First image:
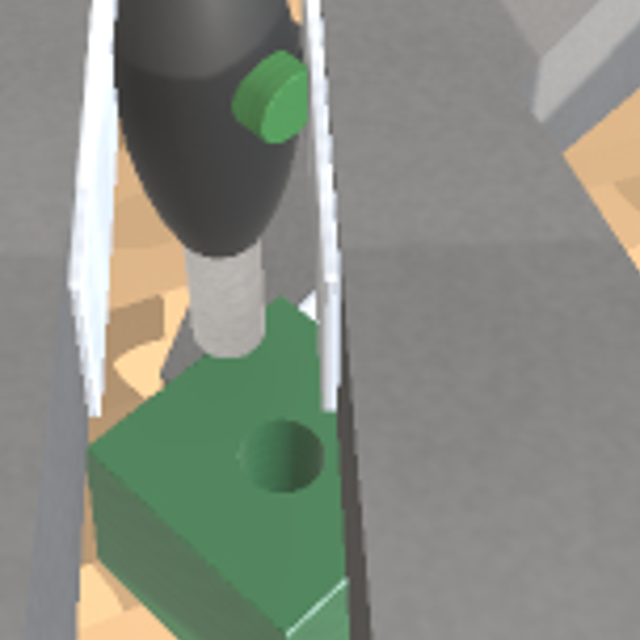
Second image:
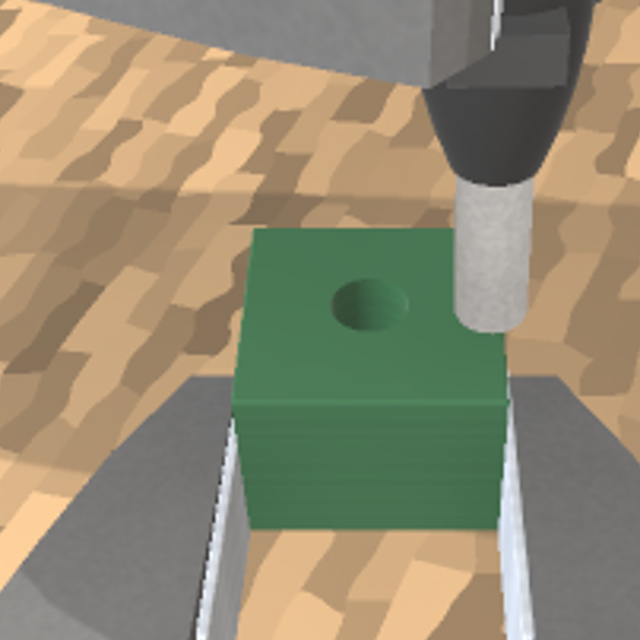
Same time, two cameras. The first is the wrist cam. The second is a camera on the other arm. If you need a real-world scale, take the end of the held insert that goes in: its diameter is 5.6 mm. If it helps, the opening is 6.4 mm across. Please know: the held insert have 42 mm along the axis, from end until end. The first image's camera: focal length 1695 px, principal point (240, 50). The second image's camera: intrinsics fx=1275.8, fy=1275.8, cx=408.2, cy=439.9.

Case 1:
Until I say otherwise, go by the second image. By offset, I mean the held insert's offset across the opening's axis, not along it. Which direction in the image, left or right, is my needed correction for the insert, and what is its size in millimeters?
Left, 10 mm

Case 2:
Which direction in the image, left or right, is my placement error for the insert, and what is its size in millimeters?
Right, 10 mm

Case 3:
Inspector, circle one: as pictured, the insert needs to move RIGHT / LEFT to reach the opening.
Left

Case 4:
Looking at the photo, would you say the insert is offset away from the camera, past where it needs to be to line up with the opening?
No

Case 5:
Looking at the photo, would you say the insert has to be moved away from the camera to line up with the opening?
Yes

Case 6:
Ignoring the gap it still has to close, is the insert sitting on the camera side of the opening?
Yes

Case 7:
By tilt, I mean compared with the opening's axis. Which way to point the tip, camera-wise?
Away from the camera.

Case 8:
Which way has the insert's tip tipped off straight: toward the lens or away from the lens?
Toward the lens, by 3.9°.

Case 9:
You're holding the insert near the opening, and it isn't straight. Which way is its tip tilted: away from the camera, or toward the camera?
toward
